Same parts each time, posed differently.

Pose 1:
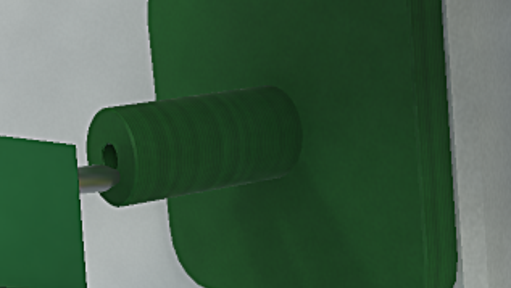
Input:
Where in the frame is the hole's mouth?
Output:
[109, 158]
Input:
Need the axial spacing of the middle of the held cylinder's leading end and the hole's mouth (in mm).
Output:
0 mm

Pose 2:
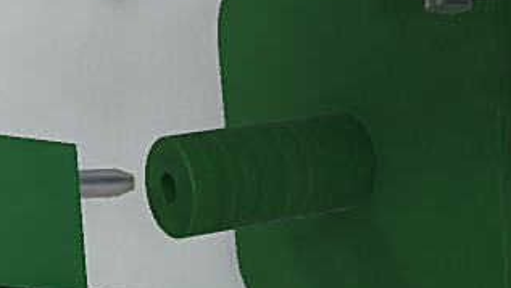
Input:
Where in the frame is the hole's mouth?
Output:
[167, 188]
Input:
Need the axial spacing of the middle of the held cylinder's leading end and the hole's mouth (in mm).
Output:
7 mm

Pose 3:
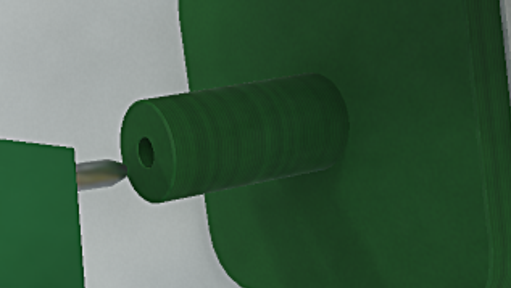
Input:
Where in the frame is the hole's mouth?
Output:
[145, 152]
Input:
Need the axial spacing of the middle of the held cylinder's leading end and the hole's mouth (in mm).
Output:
3 mm

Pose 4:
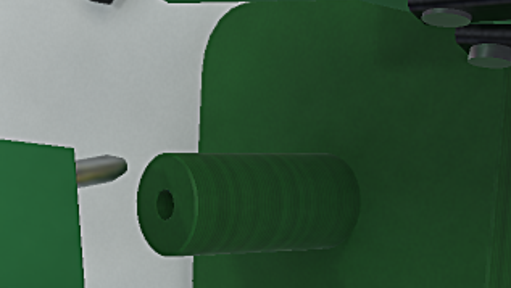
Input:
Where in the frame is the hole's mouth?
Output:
[163, 204]
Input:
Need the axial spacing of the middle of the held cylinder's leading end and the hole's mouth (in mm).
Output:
5 mm

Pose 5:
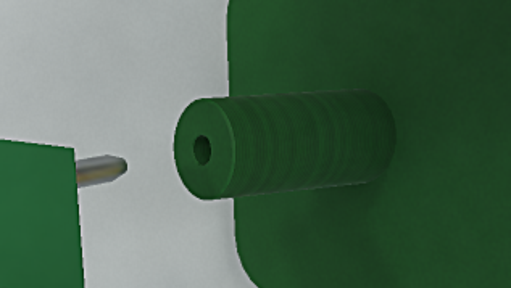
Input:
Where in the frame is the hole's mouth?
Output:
[201, 150]
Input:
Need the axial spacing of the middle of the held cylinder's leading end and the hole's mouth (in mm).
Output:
13 mm

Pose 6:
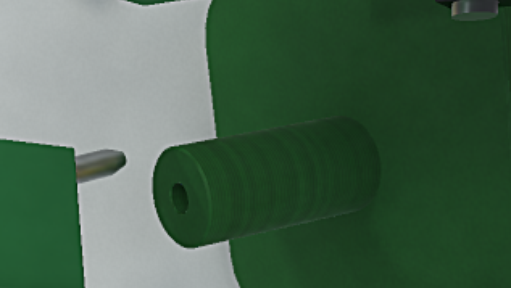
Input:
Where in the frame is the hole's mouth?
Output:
[178, 198]
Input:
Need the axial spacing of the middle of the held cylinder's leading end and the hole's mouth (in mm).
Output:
6 mm

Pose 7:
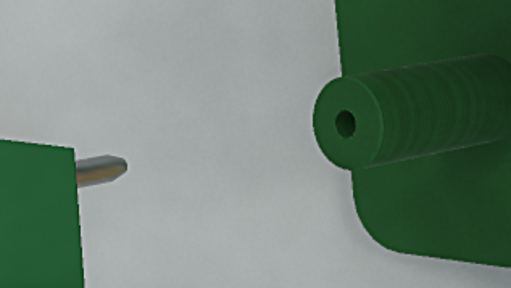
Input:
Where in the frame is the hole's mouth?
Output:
[344, 124]
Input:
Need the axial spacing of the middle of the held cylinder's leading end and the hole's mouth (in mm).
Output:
43 mm
